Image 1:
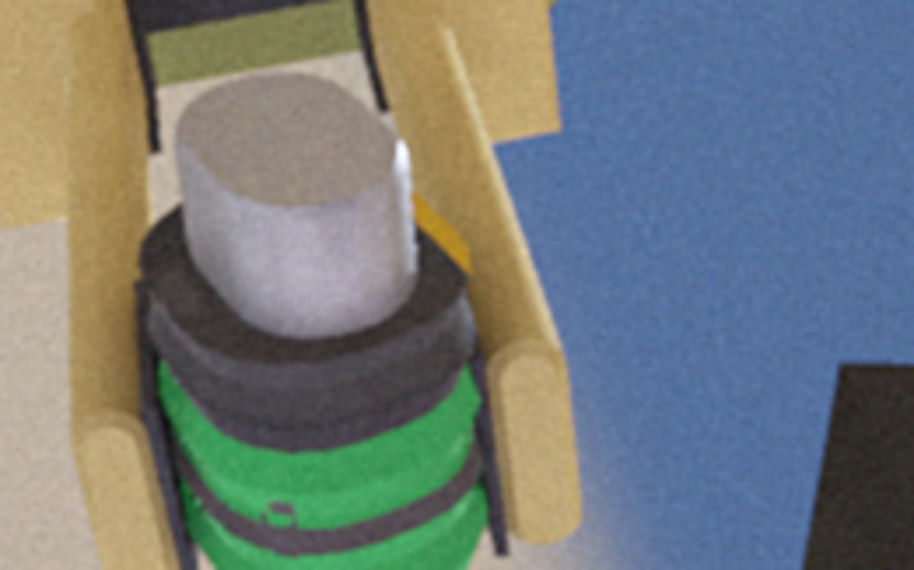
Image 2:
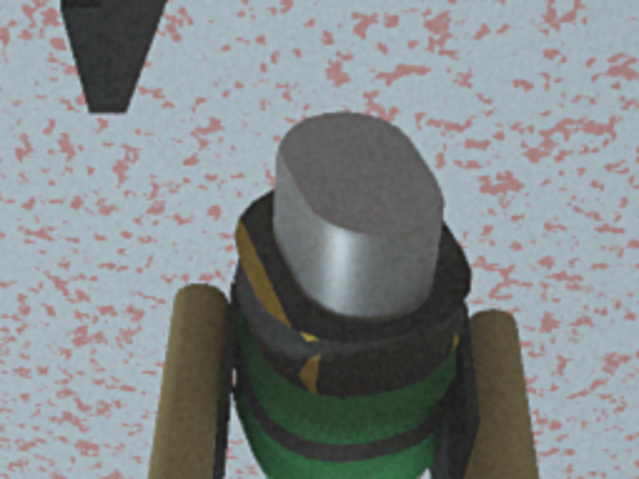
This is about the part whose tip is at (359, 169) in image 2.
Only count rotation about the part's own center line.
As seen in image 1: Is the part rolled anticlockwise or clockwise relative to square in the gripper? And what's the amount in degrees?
anticlockwise, 20 degrees
